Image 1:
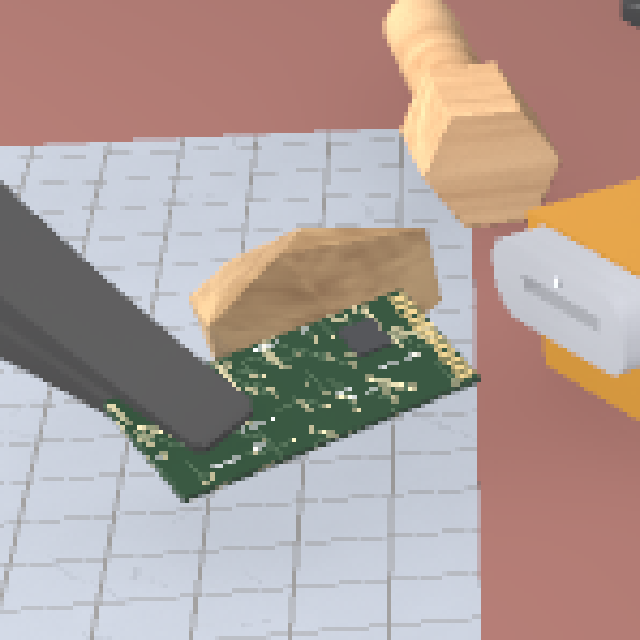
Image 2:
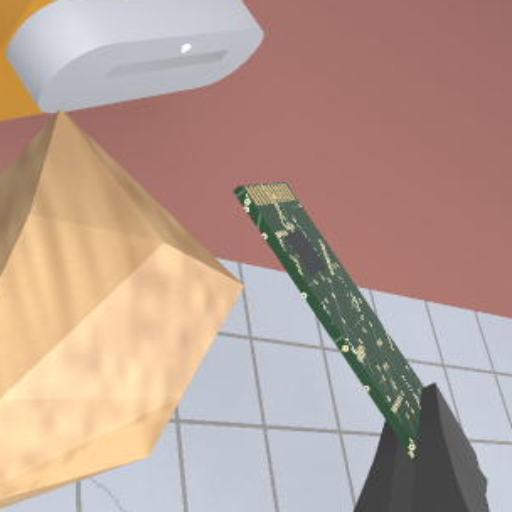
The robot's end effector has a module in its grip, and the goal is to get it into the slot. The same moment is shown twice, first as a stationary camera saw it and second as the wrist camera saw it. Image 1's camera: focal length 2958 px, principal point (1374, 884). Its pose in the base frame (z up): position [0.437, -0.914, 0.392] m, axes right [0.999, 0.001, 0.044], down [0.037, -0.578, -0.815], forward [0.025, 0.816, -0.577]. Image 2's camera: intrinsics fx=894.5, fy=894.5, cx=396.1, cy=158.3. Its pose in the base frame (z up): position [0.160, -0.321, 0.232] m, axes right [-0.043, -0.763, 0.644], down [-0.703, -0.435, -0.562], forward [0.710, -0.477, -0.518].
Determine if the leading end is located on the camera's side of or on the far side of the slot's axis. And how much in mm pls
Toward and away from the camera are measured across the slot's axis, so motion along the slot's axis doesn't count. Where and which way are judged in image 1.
0.7 mm to the camera's side

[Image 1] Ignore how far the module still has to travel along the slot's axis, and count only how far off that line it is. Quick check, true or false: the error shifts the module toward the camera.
True
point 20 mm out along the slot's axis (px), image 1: (473, 330)
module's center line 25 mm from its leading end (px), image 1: (329, 379)
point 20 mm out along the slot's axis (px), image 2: (233, 156)
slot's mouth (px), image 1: (560, 303)

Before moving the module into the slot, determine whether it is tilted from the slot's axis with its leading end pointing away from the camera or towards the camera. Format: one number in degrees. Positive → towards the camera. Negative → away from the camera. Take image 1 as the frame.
-2

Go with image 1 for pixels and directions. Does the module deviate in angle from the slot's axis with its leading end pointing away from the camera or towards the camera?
away
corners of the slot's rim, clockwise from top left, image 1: (522, 273), (598, 317), (600, 333), (524, 289)

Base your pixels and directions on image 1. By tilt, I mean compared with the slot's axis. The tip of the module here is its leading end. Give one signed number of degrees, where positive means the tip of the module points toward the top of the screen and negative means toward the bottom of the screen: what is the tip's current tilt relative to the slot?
4

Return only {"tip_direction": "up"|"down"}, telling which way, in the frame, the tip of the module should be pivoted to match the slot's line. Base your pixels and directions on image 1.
{"tip_direction": "down"}
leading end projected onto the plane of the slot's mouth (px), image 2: (175, 59)
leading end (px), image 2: (261, 185)

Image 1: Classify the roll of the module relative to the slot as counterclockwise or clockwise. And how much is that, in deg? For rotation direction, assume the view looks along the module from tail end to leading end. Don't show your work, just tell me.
25° clockwise
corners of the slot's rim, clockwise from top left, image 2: (114, 65), (229, 49), (219, 61), (104, 78)
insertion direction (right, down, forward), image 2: [-0.57, -0.80, 0.16]
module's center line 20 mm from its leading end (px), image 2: (327, 284)
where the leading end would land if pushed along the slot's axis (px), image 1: (560, 298)
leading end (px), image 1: (441, 335)
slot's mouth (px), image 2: (171, 63)

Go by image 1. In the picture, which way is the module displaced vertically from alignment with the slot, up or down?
Up

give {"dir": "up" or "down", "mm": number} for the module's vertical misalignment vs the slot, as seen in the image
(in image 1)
{"dir": "up", "mm": 0.9}

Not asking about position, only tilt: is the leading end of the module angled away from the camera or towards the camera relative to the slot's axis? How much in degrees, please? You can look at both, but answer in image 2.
4° towards

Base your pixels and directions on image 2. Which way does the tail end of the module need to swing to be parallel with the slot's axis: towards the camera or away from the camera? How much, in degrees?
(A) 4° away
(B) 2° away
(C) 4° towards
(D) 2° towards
C
